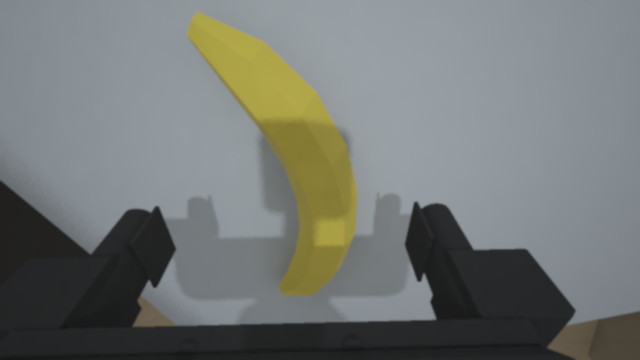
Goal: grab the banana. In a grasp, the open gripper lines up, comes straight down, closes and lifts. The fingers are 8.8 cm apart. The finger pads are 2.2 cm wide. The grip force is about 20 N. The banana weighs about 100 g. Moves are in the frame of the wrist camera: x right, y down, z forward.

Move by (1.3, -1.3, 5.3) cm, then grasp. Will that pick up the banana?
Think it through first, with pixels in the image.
Open fingertips: (241, 188) and (402, 185)
Their height above the table: 1.0 cm
Way in: clear.
The fingers overlap it by 1.9 cm from their tips.
Width at the pads: 3.6 cm
Once gripped, the pads press on it about 5° from head-on.
Weight: about 100 g
Center of mass: (308, 197), 1.0 cm horizontally from the middle of where it's gripped
The pads can hold that.
Answer: Yes

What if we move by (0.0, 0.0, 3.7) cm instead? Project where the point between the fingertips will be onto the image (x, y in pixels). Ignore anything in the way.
(297, 214)

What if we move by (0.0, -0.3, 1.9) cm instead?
(293, 211)
